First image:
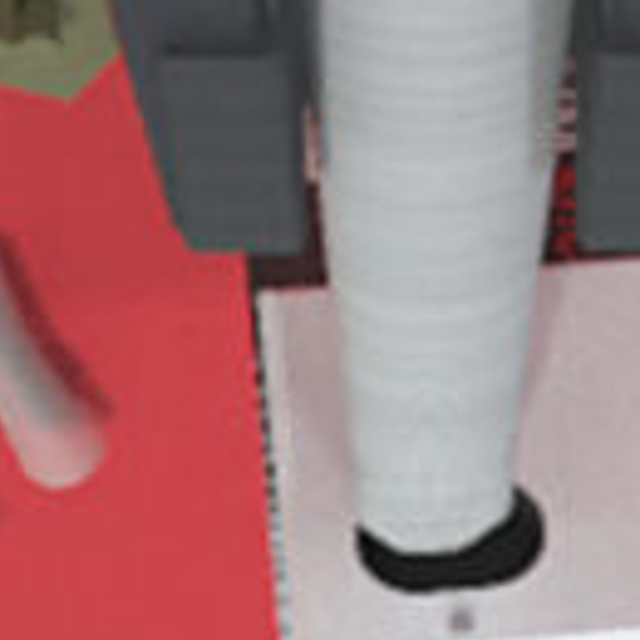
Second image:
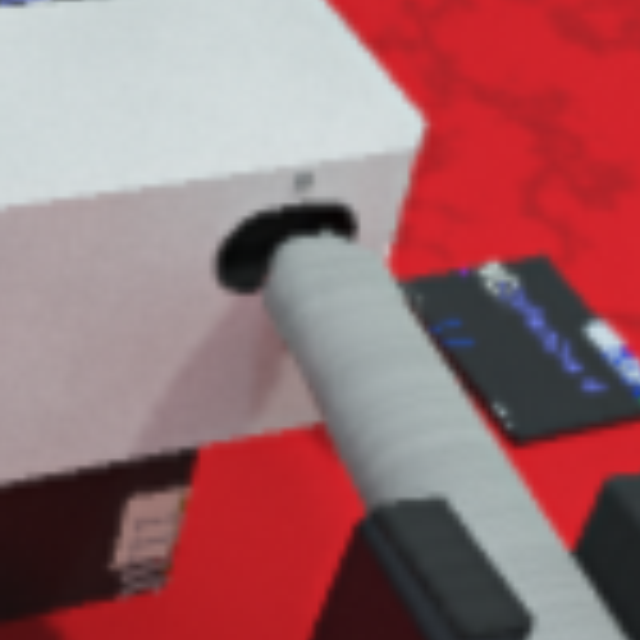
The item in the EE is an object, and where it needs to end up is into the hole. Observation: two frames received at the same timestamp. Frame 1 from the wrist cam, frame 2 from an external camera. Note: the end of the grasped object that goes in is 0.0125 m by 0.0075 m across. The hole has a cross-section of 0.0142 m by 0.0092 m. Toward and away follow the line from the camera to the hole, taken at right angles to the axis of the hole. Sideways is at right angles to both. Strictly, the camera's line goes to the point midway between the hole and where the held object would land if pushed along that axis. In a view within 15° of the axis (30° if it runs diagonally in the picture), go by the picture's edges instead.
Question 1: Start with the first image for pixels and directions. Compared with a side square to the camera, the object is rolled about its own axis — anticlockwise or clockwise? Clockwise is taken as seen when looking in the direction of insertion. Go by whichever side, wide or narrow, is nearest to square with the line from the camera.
anticlockwise
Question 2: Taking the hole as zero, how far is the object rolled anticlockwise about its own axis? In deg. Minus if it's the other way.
1
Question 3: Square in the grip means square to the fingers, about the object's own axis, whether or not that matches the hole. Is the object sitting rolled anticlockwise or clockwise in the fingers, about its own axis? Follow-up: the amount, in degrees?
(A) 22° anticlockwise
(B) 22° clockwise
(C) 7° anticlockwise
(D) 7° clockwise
C
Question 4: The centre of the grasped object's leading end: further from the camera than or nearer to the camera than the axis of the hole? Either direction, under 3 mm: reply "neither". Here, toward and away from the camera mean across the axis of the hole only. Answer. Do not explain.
neither
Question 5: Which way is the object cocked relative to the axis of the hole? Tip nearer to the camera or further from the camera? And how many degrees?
nearer, 8°
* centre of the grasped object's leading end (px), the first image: (430, 529)
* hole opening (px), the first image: (450, 535)
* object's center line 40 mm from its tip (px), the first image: (436, 99)
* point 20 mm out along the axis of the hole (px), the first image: (450, 379)
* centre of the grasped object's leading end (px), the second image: (305, 252)
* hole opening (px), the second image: (286, 247)
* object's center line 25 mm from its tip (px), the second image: (418, 452)
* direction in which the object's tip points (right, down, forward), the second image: [-0.40, -0.72, 0.57]
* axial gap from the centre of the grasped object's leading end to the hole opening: 1.0 mm
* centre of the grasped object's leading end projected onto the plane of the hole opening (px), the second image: (300, 245)
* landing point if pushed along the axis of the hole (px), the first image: (430, 536)
